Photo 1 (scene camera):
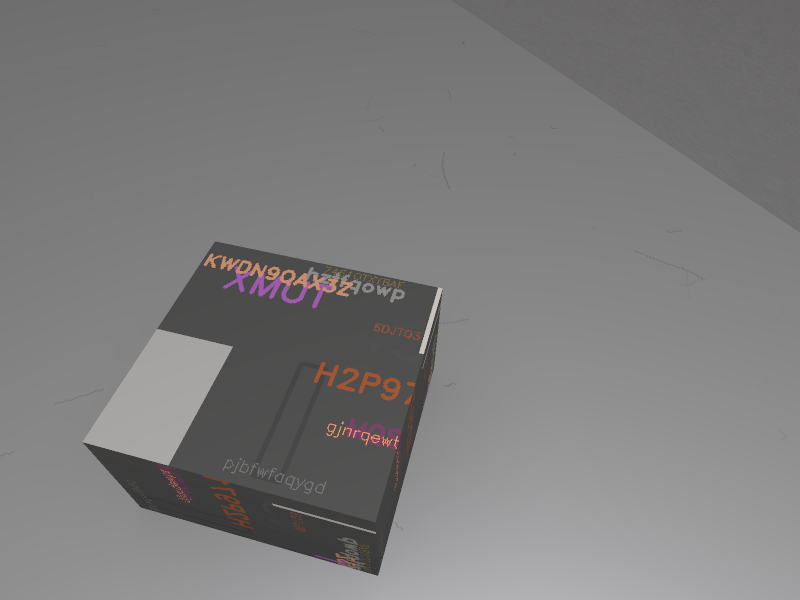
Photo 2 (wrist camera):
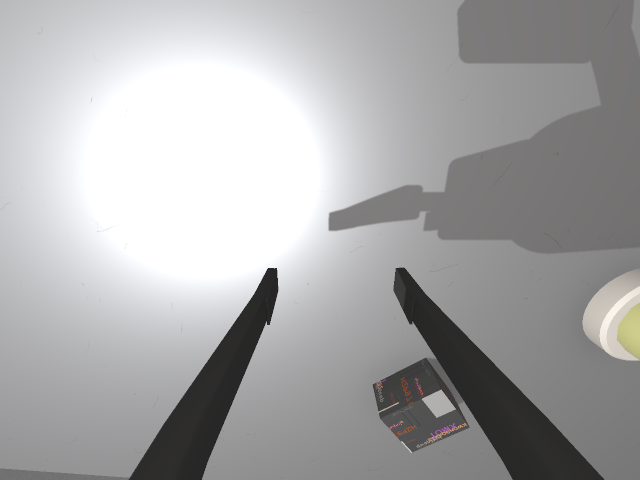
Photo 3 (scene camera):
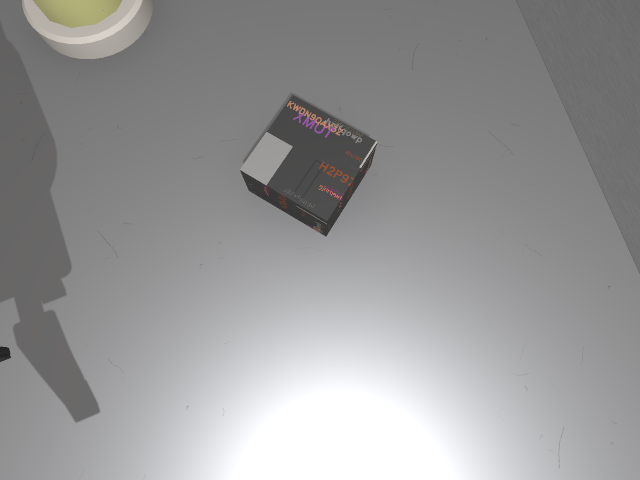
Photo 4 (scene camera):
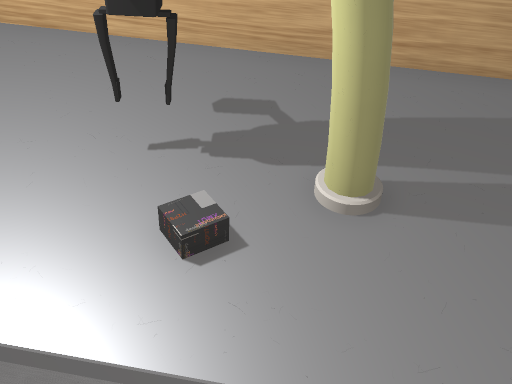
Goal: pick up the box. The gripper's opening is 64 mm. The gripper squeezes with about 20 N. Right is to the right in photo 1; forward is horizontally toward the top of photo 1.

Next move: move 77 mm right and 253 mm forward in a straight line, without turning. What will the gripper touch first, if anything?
Nothing
